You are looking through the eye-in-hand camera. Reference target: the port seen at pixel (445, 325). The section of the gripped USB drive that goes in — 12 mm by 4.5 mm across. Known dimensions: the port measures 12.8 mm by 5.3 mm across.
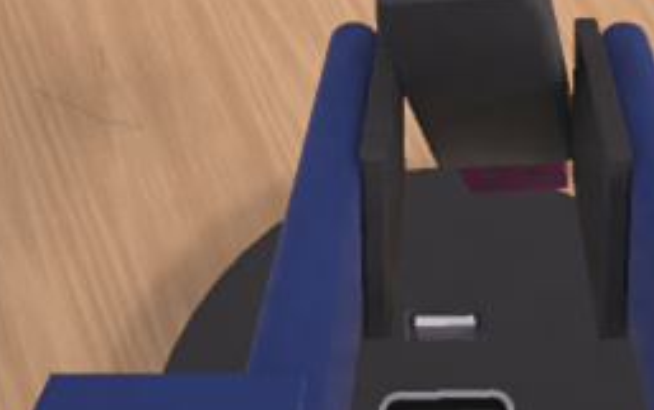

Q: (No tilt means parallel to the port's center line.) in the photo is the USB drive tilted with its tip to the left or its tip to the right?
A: right
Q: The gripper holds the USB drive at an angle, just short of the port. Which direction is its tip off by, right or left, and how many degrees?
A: Right, 9 degrees
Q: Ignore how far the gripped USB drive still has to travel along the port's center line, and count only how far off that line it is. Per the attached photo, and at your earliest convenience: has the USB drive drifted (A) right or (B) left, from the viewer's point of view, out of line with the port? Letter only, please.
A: A
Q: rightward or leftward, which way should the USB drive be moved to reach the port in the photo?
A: leftward
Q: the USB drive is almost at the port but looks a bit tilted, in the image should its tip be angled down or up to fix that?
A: its tip should be angled up.
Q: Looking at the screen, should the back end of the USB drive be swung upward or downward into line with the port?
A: downward
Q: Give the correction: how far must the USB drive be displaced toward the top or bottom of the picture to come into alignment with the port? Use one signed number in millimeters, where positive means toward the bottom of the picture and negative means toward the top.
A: +1 mm
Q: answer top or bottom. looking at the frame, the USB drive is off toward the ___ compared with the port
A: top
